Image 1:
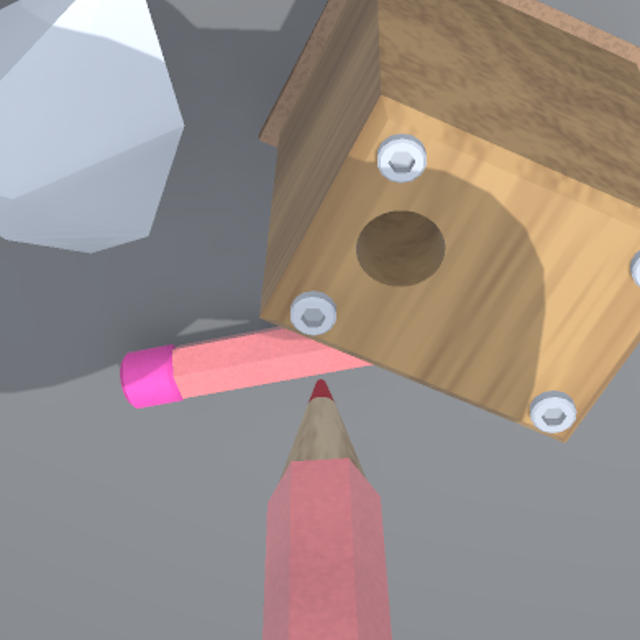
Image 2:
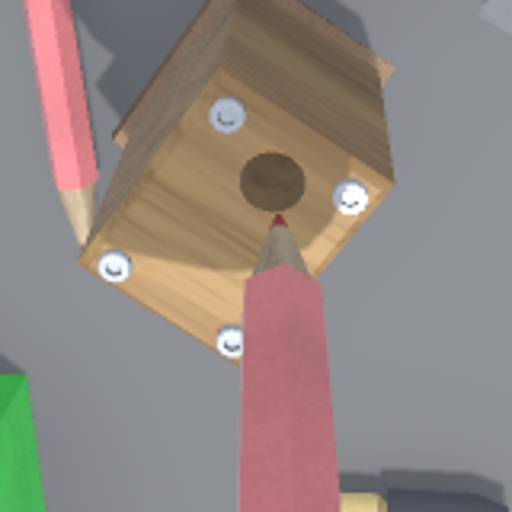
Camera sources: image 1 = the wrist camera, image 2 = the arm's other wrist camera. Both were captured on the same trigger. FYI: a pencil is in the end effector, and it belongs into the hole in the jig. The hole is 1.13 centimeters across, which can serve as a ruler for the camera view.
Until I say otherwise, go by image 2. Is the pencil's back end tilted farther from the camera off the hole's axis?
yes

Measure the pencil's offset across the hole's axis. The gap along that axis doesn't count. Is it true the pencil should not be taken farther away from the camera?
No

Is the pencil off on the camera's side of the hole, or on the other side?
the camera's side

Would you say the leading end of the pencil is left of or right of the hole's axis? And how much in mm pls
1.5 mm right

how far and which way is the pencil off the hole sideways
1.5 mm right

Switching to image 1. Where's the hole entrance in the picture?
(400, 249)

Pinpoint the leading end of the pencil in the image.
(321, 383)

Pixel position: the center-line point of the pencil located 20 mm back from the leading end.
(323, 496)

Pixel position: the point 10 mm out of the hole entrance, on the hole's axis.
(402, 291)

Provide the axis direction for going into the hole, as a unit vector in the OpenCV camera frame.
[0.08, -0.50, 0.86]

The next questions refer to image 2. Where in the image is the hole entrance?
(272, 182)

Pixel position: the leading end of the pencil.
(279, 216)

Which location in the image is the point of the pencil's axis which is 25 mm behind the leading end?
(281, 321)

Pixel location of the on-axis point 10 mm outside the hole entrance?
(269, 209)

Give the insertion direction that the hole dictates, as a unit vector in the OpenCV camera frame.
[0.10, -0.31, 0.95]

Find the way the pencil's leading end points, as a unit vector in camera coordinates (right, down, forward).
[0.04, -0.35, 0.94]

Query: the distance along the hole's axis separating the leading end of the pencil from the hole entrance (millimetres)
30.0

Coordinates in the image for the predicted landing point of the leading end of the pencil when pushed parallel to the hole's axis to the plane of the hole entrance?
(285, 133)

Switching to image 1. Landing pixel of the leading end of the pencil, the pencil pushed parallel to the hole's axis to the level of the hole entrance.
(326, 243)

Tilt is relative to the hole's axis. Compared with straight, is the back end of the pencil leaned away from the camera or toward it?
Toward the camera

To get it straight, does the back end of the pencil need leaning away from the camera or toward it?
Away from the camera
